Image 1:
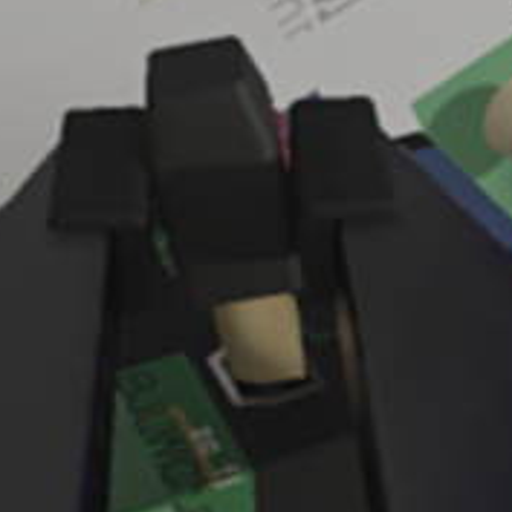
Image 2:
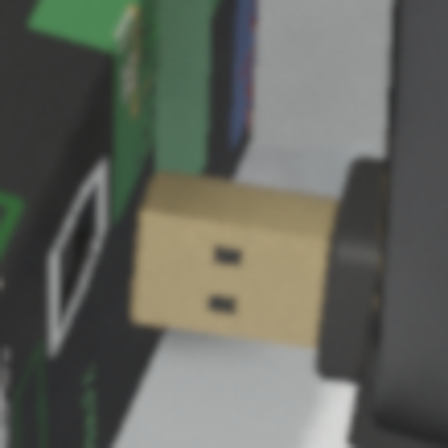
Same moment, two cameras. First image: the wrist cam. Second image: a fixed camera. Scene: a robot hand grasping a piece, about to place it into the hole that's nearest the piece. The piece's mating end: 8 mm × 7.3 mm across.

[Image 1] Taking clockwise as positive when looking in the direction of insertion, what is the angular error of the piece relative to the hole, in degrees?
21°

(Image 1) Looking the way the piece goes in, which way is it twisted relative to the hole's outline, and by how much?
Clockwise, 21°

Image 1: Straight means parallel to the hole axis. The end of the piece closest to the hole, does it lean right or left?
It leans right.

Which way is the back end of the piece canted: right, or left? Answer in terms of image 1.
It's canted left.

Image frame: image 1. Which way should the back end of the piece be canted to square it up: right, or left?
It should be canted right.

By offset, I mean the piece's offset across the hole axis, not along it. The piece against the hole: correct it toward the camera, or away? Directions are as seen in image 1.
away

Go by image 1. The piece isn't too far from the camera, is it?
No, it isn't.

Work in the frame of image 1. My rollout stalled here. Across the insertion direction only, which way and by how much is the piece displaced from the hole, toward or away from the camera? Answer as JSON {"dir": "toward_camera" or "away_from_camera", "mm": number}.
{"dir": "toward_camera", "mm": 2.6}

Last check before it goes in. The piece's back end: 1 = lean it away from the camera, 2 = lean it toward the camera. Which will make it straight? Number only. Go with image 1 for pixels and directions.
1
